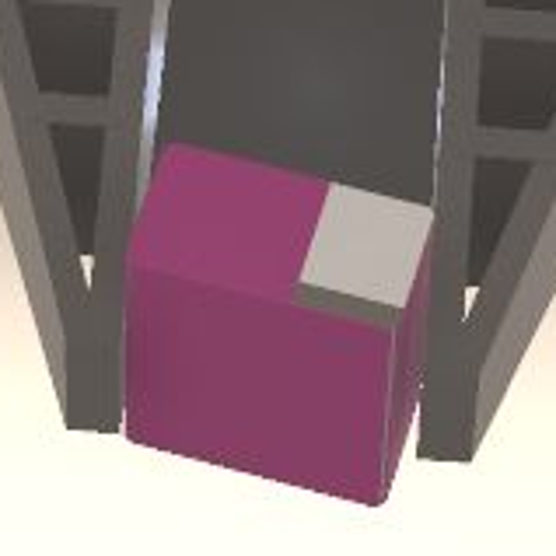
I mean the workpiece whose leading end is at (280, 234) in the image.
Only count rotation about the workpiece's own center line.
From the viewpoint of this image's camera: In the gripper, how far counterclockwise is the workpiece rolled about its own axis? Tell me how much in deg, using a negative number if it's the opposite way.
-12
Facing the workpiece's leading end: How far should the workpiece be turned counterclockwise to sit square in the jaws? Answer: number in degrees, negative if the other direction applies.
12
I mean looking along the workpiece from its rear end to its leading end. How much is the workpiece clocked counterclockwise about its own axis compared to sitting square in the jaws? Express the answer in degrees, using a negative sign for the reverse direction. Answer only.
12
